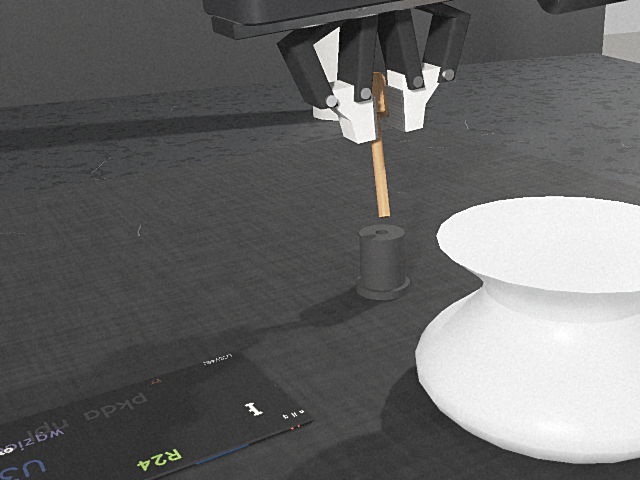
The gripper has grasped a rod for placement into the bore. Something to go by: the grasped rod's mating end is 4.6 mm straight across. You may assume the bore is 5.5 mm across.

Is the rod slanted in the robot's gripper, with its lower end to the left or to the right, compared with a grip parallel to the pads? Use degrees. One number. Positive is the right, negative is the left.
-13
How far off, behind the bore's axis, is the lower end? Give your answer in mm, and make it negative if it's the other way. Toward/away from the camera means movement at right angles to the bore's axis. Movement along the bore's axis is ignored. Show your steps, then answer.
Lower end at (384, 217), bore at (381, 232)
Gap along the axis ≈ 6.3 mm
Pushed straight in, it lands at (384, 231)
Its miss has a component of 0.7 px away from the viewer
Scale that way ≈ 0.85 px/mm
Offset = 0.7 / 0.85 = 0.8 mm
So: +0.8
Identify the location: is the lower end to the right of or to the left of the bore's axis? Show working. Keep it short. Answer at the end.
Lower end at (384, 217), bore at (381, 232)
Gap along the axis ≈ 6.3 mm
Pushed straight in, it lands at (384, 231)
Its miss has a component of 3.0 px to the right
Scale that way ≈ 2.43 px/mm
Offset = 3.0 / 2.43 = 1.2 mm
So: Right
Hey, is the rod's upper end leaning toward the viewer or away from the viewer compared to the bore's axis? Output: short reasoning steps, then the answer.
If it were straight, the rod would be seen about 71° from end-on
It's seen about 100° from end-on
Its upper end leans 100 - 71 = 29° away from the viewer, so its lower end points toward the viewer
So: Away
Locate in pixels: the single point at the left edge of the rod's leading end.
(379, 217)
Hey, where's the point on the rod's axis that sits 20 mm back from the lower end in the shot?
(379, 169)
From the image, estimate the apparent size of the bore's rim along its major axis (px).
13 px
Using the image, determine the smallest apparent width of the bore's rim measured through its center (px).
5 px
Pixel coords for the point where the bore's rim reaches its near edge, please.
(381, 234)
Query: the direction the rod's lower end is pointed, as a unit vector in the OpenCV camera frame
[0.09, 0.98, -0.15]
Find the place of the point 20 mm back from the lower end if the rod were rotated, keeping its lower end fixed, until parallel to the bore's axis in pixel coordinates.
(383, 170)
